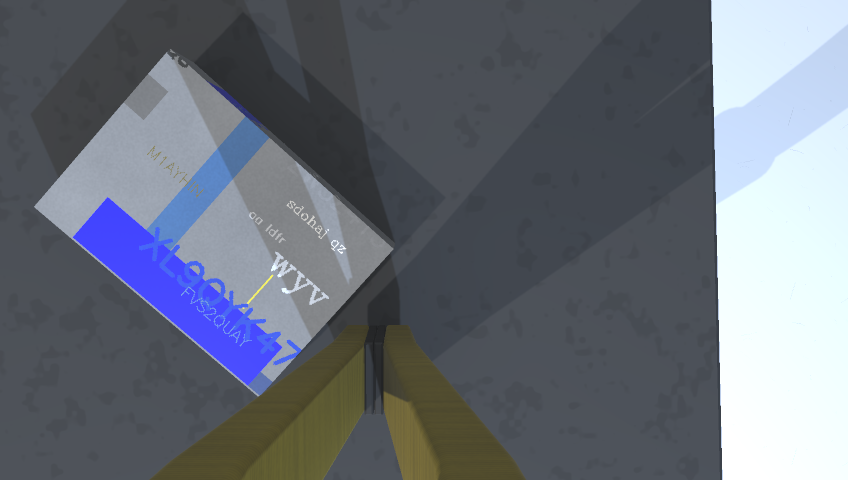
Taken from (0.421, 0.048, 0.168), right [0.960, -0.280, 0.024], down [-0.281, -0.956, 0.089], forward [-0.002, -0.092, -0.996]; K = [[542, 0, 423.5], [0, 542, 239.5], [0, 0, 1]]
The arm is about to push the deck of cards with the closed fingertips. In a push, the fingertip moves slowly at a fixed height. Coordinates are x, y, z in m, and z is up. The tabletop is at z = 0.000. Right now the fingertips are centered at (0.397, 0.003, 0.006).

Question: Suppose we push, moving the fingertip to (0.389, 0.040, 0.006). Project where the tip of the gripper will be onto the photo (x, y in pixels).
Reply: (314, 247)

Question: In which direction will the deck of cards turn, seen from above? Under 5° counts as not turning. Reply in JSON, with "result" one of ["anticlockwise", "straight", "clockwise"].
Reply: {"result": "anticlockwise"}

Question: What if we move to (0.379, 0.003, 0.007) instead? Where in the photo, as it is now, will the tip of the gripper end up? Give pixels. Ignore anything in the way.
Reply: (321, 374)

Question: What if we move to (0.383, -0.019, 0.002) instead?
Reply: (356, 427)
